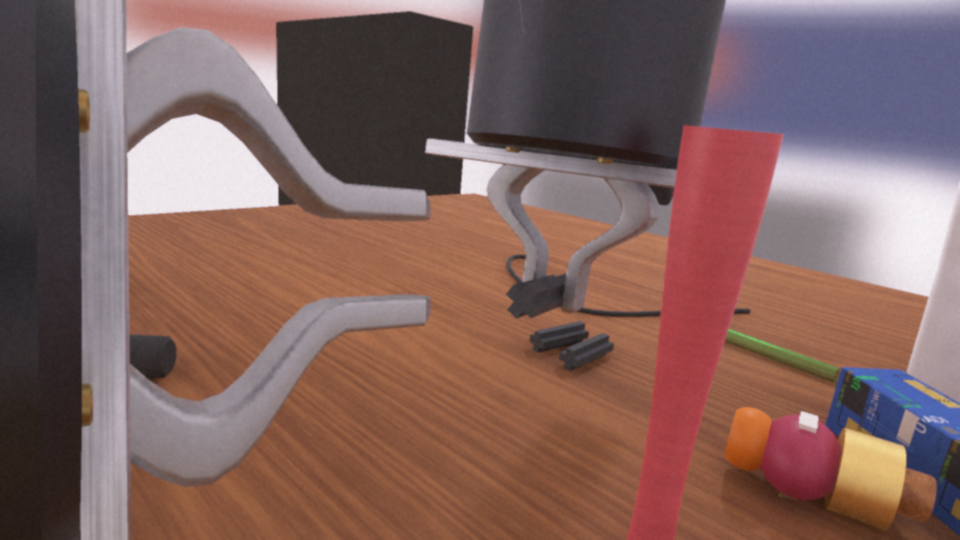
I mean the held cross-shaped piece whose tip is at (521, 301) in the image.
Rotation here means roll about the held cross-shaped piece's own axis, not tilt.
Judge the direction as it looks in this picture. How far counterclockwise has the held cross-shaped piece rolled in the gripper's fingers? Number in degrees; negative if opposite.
-29
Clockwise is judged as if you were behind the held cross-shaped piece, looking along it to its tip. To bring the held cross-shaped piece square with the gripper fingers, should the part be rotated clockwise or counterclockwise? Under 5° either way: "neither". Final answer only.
Clockwise
